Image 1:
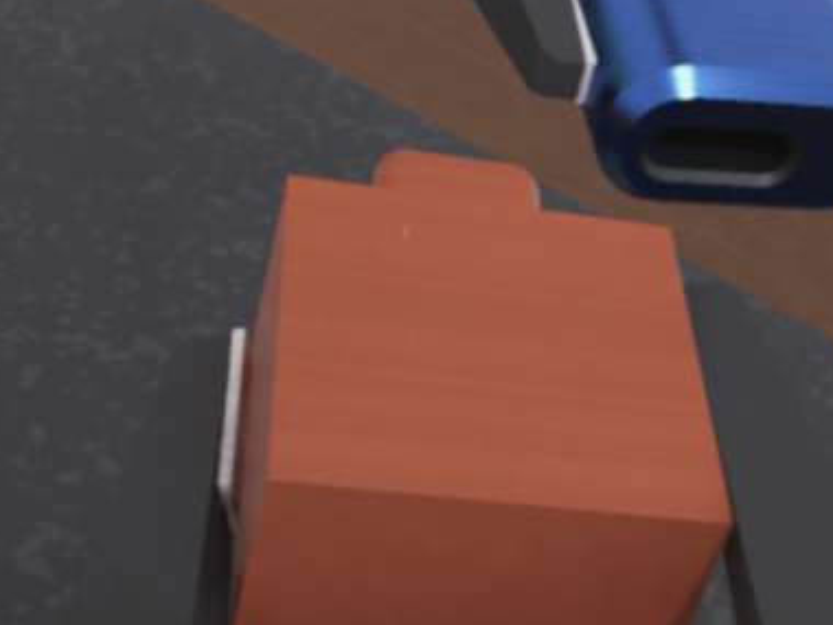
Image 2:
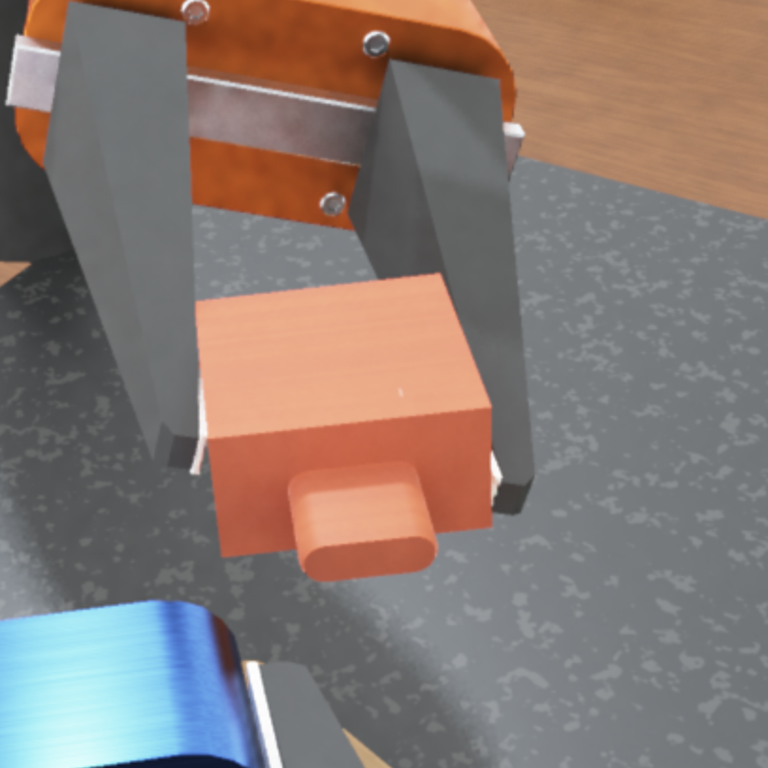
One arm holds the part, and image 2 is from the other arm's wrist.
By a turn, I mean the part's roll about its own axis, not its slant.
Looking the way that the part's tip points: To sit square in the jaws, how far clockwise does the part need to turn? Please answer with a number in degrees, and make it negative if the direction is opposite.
-17
